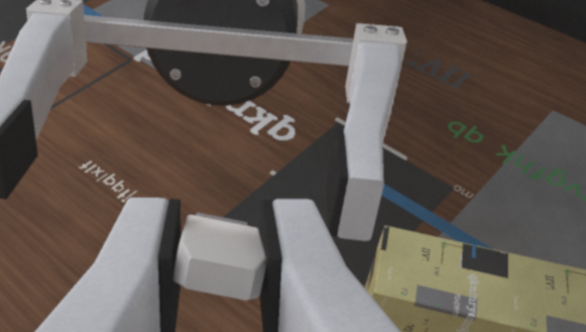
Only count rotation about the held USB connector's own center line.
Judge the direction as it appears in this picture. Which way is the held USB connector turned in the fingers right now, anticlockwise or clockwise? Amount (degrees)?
11 degrees clockwise
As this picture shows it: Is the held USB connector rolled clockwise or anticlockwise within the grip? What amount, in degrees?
11 degrees clockwise
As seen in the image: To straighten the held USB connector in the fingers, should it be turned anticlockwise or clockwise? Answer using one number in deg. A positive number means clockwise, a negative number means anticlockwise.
-11
